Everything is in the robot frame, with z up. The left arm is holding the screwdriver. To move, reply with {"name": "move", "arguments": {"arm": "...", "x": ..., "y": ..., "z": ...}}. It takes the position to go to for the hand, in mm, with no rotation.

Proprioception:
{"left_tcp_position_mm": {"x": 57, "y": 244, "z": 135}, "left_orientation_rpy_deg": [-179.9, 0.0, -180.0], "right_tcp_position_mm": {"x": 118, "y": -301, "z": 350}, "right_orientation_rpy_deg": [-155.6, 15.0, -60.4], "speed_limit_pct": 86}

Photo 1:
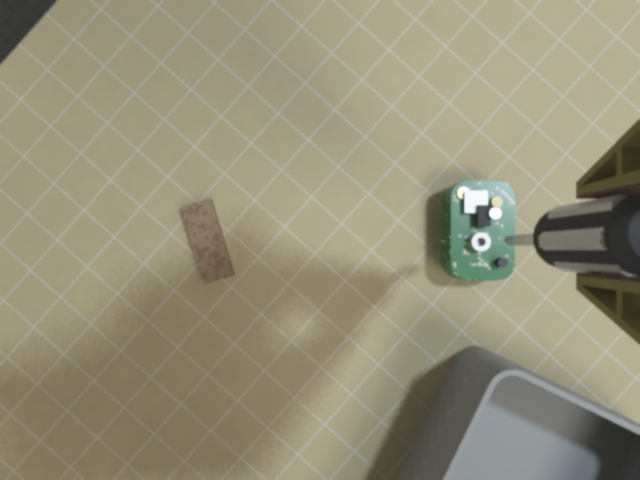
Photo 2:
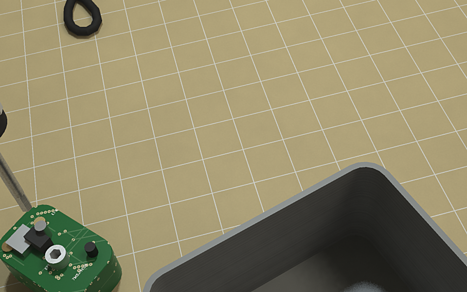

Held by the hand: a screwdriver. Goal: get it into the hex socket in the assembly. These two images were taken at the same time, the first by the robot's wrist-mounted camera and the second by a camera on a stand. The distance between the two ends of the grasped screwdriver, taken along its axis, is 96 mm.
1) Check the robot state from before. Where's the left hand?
{"x": 57, "y": 244, "z": 135}
